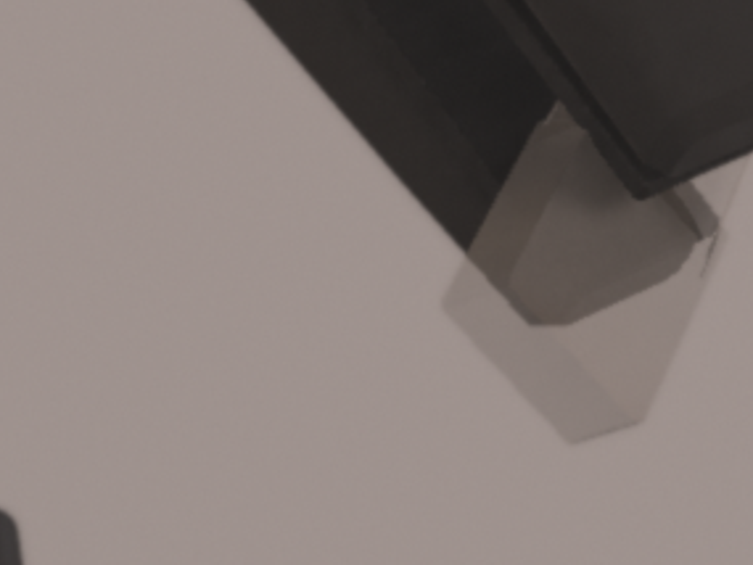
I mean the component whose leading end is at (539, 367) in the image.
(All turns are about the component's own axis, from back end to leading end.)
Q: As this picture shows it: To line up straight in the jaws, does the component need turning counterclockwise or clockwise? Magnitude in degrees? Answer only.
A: counterclockwise, 25°
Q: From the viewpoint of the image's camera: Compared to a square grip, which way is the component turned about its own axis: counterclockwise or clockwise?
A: clockwise
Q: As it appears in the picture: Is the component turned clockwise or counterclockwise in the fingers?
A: clockwise
